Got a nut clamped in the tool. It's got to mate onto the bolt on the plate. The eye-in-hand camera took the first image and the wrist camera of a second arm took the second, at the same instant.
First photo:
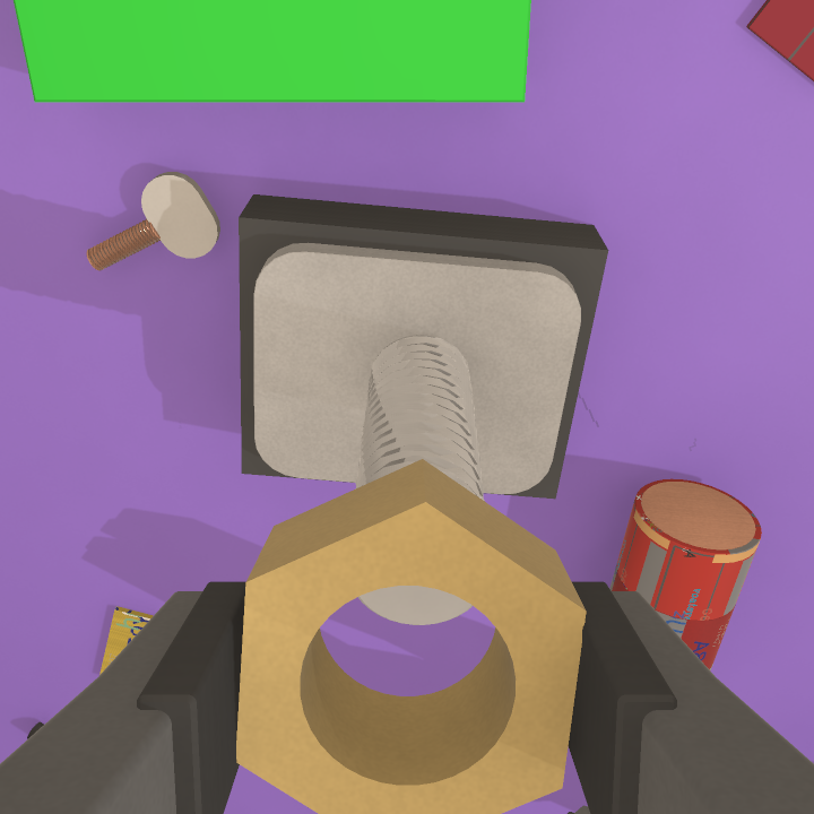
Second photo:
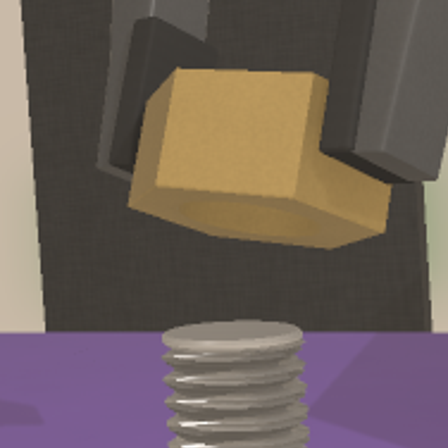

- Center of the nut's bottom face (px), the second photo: (248, 219)
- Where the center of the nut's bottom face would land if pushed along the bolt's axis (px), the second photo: (255, 322)
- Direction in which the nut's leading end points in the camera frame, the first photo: [0.00, -0.18, 0.98]
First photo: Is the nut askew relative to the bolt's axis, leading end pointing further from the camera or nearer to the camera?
Further
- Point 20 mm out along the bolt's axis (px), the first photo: (418, 669)
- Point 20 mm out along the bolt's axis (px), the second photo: (222, 212)
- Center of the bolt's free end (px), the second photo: (230, 330)
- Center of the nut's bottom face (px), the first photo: (407, 613)
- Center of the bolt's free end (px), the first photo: (418, 575)
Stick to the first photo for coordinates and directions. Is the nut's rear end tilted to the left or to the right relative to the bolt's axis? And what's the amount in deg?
1° right
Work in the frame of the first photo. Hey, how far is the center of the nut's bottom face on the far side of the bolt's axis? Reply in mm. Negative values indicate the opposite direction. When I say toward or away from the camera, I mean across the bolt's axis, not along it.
-9
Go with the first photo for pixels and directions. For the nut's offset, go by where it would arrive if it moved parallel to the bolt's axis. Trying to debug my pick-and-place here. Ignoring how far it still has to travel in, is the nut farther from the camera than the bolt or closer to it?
Closer
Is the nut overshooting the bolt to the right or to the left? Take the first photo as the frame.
left
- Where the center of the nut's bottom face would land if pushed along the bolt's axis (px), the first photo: (409, 532)
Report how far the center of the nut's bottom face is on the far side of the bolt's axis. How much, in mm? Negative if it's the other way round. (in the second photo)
8
